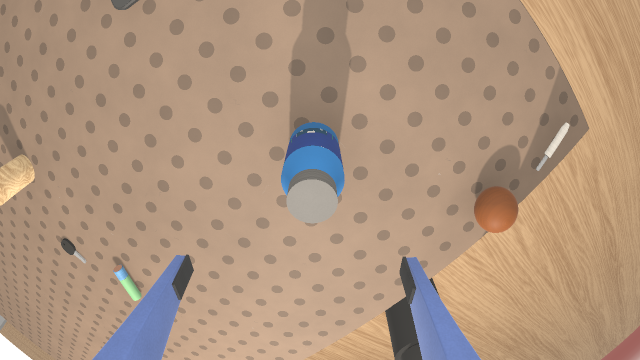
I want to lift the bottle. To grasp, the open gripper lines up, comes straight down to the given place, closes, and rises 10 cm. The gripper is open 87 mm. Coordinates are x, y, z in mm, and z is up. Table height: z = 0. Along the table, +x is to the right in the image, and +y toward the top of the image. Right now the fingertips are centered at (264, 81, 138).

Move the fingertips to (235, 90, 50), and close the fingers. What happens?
A finger hits the bottle on the way in.
